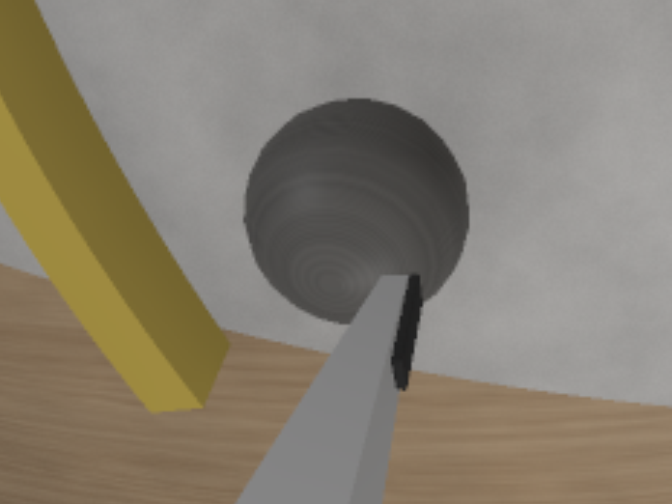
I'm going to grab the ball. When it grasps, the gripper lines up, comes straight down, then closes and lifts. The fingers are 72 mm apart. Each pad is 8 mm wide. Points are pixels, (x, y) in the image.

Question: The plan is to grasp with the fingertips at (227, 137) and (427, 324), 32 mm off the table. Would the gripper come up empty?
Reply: No
